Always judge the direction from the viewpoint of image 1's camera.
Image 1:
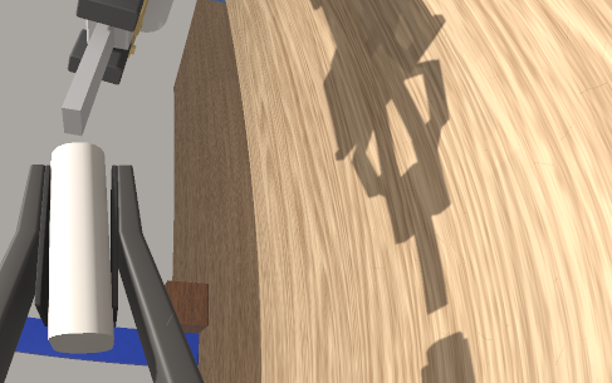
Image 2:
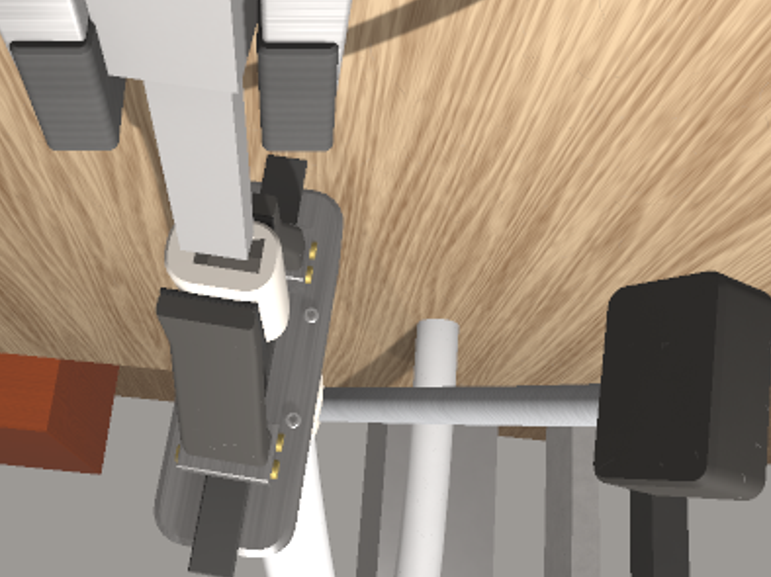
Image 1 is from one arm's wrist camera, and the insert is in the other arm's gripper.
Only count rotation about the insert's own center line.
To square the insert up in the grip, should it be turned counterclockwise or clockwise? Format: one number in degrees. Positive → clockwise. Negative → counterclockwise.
10.0
